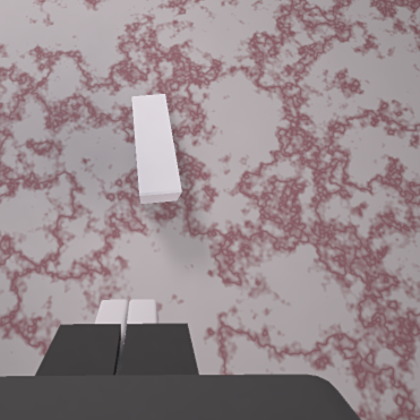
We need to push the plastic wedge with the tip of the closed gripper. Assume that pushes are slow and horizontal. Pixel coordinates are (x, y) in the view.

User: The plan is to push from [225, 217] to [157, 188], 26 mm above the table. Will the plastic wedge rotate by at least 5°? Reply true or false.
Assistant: true
